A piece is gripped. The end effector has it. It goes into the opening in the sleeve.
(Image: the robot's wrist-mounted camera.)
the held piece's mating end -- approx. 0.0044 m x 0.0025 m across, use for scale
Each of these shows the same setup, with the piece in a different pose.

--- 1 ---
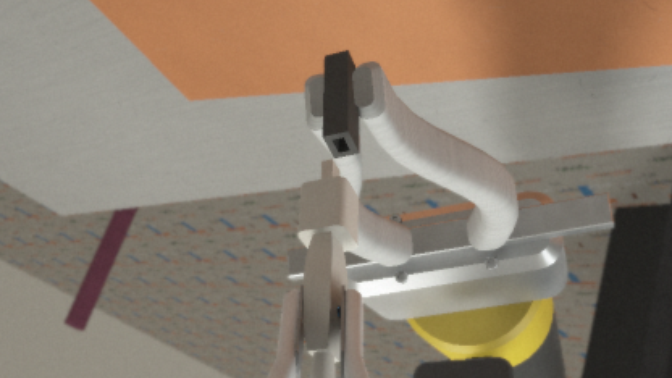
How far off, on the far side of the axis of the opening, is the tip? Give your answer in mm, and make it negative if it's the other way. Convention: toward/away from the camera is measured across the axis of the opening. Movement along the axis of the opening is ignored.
-1.8
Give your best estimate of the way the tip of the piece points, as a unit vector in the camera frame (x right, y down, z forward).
[0.02, -0.89, 0.45]

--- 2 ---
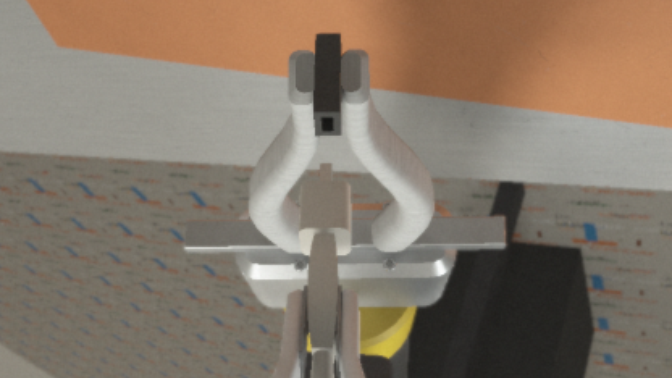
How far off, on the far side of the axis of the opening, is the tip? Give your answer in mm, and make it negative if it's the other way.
0.0
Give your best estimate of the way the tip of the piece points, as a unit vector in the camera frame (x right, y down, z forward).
[0.00, -0.87, 0.48]
